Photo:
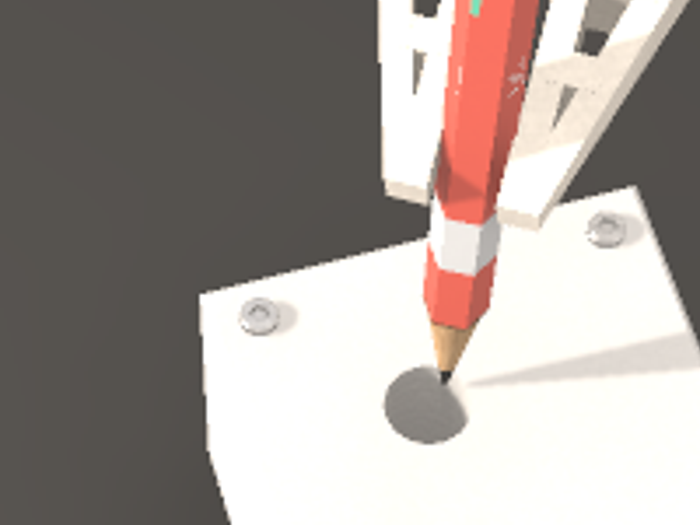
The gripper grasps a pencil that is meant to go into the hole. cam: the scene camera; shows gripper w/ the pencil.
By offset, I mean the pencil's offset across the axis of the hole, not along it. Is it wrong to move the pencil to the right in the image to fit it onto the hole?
Yes
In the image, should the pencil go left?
Yes
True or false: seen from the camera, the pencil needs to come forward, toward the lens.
True
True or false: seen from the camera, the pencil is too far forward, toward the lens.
False
